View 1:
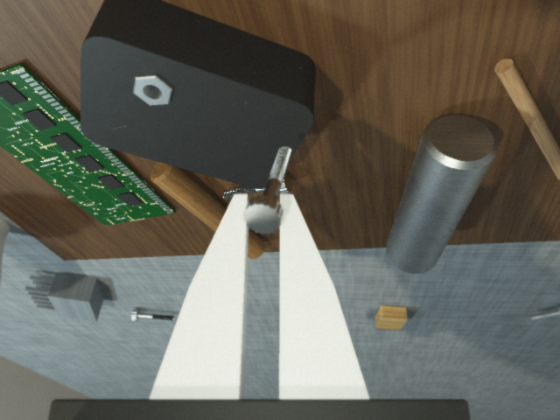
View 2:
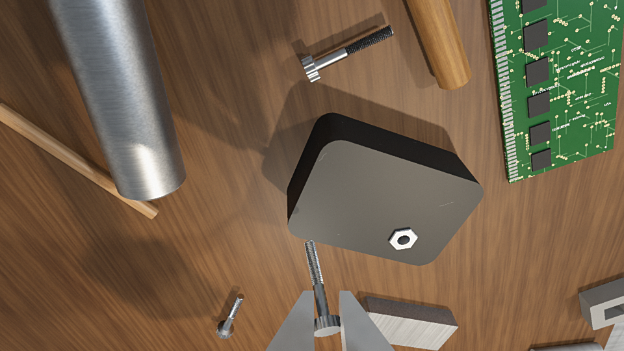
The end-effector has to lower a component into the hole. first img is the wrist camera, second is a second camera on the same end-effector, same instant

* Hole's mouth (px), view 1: (152, 92)
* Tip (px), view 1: (285, 151)
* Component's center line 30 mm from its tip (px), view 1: (263, 215)
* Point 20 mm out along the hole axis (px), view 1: (135, 143)
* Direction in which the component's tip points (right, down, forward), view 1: [0.19, -0.62, 0.76]
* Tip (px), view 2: (309, 242)
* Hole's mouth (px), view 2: (403, 240)
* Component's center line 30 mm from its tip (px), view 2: (326, 326)
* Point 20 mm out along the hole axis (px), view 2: (418, 278)
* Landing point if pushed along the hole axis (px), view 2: (307, 224)
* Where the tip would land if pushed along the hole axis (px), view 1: (287, 125)
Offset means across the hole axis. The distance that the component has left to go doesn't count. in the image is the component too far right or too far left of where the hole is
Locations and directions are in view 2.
too far left
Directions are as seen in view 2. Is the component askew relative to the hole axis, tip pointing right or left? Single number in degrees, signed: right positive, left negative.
-2
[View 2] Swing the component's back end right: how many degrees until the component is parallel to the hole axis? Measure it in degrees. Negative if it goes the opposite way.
-2
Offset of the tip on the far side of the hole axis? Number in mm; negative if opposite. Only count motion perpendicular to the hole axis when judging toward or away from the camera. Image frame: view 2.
-20.8
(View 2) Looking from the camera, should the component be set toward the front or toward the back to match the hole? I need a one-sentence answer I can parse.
It should be set toward the back.
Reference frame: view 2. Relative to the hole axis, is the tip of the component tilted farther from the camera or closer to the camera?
Closer
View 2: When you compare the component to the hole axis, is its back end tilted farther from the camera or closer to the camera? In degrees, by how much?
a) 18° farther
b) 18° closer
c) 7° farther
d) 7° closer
a
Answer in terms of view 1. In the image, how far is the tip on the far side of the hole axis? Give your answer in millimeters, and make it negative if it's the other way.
0.6
